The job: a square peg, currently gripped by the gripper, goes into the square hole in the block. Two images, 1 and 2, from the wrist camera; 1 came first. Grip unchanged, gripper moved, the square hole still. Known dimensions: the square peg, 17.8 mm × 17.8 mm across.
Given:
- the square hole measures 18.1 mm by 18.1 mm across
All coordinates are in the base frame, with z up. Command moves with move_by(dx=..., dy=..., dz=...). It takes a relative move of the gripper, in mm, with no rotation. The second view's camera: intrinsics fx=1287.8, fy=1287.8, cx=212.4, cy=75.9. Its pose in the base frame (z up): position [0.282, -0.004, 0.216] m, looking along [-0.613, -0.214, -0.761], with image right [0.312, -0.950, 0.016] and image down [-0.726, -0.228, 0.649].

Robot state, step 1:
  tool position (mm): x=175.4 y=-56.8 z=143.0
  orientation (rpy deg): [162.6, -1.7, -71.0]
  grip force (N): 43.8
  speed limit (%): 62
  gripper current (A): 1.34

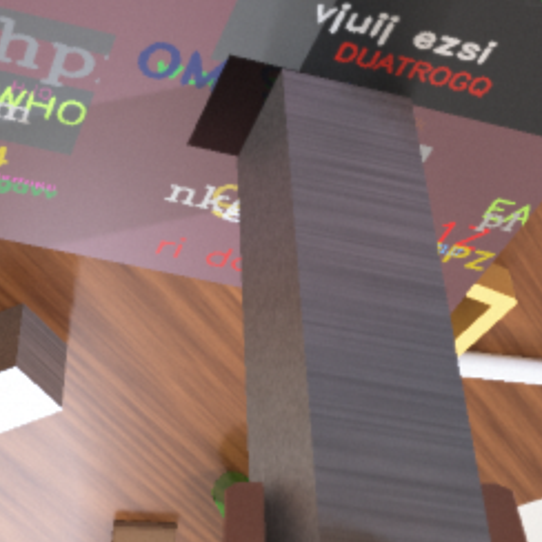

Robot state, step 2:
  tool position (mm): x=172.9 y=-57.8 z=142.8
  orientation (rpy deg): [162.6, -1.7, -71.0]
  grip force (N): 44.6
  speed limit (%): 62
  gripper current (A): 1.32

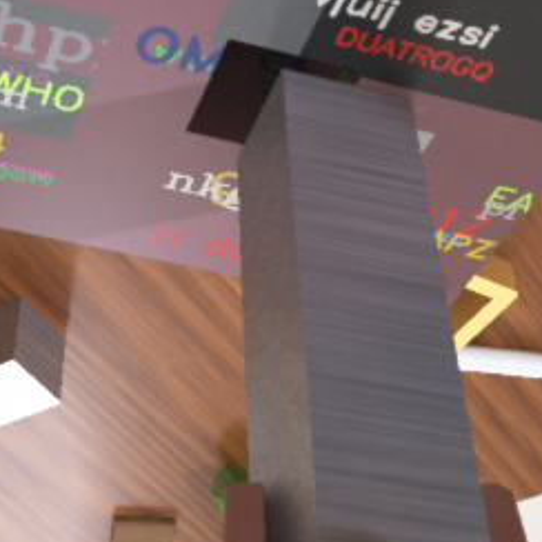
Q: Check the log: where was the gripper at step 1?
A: x=175.4 y=-56.8 z=143.0
